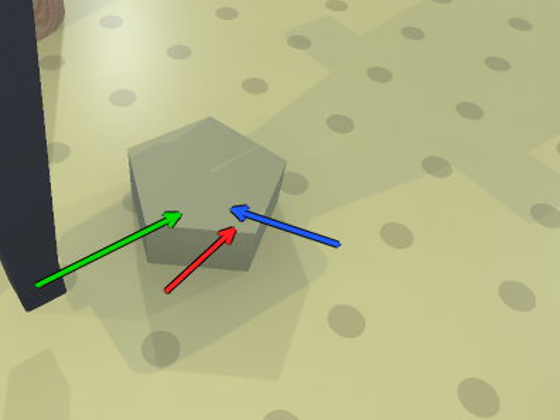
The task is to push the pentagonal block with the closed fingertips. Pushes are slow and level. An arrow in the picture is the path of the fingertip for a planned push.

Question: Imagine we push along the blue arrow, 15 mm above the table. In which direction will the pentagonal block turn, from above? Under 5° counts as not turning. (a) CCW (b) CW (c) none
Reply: b
